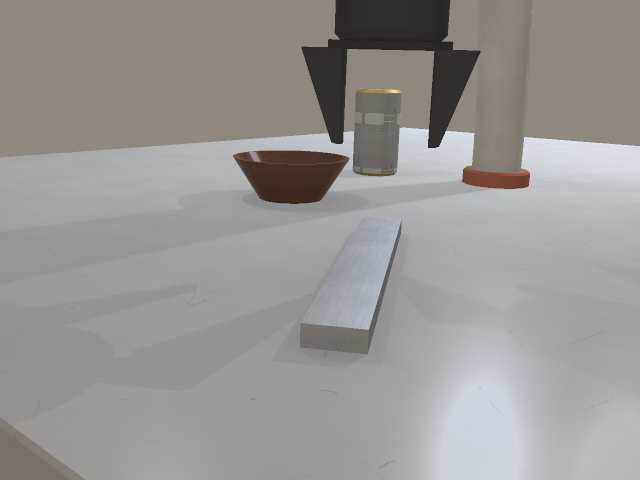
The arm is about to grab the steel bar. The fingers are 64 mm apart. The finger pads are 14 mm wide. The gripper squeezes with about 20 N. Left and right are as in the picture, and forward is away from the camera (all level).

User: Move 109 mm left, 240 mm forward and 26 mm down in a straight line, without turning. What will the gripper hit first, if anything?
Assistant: Nothing
